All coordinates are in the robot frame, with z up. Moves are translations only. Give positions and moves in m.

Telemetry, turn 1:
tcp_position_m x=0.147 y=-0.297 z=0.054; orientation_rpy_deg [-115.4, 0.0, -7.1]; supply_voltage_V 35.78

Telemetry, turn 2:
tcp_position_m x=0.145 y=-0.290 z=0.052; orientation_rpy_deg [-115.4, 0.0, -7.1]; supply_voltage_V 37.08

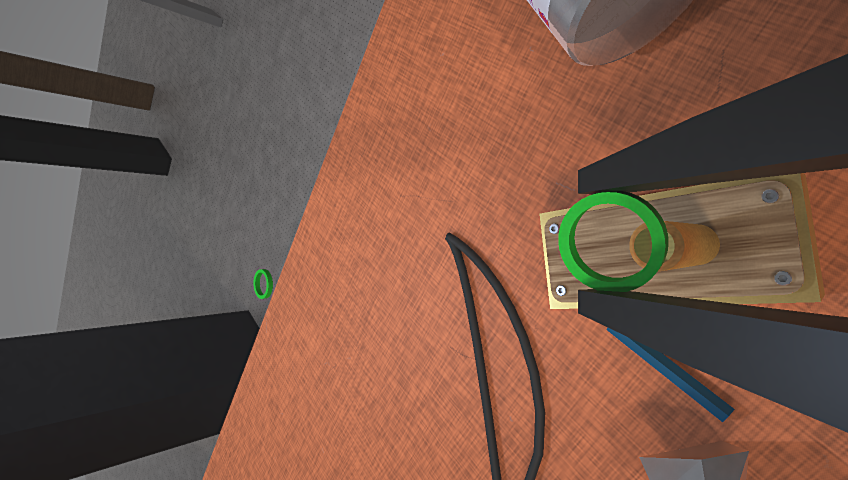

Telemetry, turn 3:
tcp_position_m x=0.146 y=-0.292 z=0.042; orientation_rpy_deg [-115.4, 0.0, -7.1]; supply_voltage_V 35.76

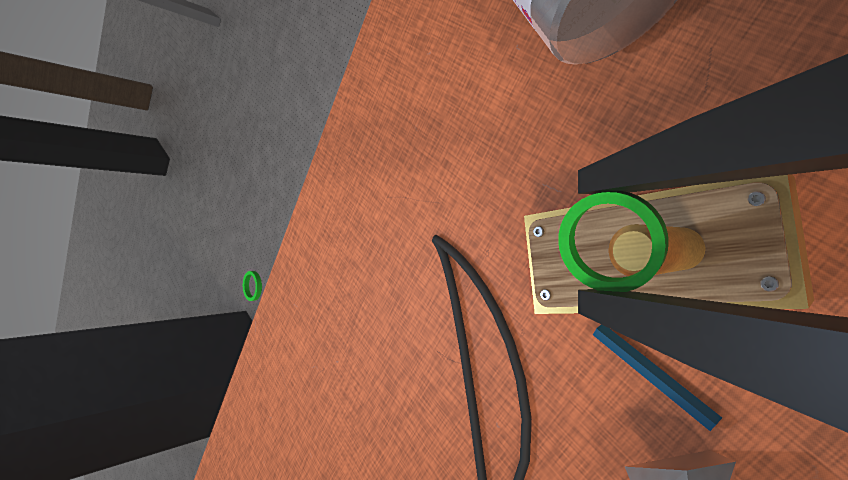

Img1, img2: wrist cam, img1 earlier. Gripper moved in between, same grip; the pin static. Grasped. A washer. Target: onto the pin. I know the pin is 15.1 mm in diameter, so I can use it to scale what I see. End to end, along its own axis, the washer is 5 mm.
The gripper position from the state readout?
x=0.146 y=-0.292 z=0.042
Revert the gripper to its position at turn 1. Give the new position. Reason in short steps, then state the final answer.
Now at x=0.146 y=-0.292 z=0.042
Move by x=0.001 y=-0.005 z=0.012
x: 0.146 + 0.001 = 0.147
y: -0.292 - 0.005 = -0.297
z: 0.042 + 0.012 = 0.054
Answer: x=0.147 y=-0.297 z=0.054
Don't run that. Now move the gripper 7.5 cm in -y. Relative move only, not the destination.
x=0.000 y=-0.075 z=0.000
